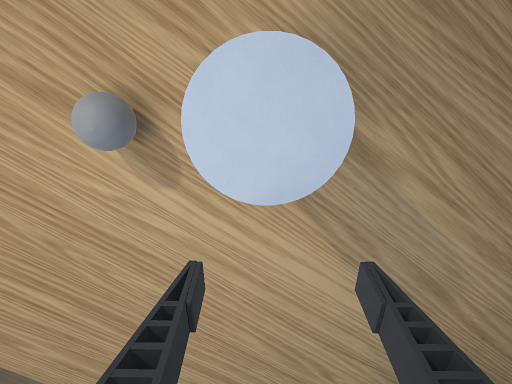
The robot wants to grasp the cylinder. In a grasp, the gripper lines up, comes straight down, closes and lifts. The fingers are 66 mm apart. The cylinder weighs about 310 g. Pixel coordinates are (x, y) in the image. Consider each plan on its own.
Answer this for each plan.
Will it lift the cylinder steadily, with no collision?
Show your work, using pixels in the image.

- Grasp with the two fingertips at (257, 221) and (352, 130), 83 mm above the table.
Way in: clear.
The fingers overlap it by 27 mm from their tips.
They only catch its edge, so the first finger pushes it aside.
Answer: No

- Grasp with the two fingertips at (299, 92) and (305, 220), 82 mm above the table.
Way in: a finger hits the cylinder at (288, 102).
Answer: No
